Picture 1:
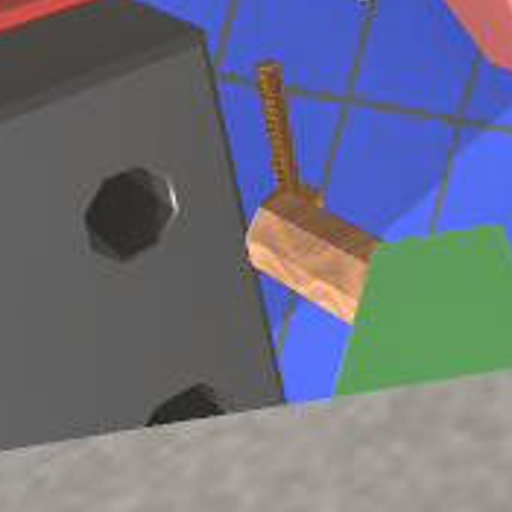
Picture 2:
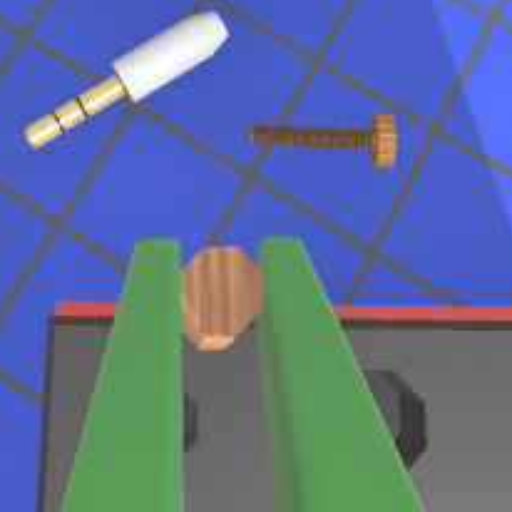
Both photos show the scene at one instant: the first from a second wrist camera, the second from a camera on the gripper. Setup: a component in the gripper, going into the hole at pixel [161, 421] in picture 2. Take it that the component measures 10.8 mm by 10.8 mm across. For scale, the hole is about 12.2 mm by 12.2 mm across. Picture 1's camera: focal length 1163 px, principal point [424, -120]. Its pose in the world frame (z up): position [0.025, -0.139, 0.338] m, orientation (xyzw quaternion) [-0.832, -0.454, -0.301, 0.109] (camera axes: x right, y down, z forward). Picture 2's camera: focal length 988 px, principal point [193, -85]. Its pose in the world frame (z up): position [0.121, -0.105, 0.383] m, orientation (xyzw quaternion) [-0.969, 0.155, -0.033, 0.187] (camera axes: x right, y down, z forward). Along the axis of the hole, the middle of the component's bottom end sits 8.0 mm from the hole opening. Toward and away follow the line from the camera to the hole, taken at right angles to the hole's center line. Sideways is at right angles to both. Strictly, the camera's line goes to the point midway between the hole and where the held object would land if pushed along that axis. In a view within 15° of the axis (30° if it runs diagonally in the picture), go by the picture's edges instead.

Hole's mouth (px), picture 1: [132, 213]
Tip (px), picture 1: [279, 232]
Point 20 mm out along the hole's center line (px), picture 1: [196, 264]
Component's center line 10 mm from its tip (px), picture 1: [320, 254]
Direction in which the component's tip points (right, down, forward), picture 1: [-0.65, -0.08, 0.75]
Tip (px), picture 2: [210, 314]
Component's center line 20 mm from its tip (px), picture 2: [214, 305]
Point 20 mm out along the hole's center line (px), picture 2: [157, 434]
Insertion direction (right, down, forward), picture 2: [-0.01, 0.37, 0.93]
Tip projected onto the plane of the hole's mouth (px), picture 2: [209, 314]
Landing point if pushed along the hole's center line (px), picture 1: [252, 214]
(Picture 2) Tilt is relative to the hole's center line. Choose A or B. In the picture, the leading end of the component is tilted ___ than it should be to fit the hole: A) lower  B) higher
A
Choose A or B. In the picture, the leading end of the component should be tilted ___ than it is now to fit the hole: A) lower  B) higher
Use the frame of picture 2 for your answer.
B
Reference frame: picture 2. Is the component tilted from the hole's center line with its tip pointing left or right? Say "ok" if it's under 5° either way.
ok
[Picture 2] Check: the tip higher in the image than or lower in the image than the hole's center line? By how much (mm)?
17.3 mm higher
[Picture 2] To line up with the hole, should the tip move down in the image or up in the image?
Down
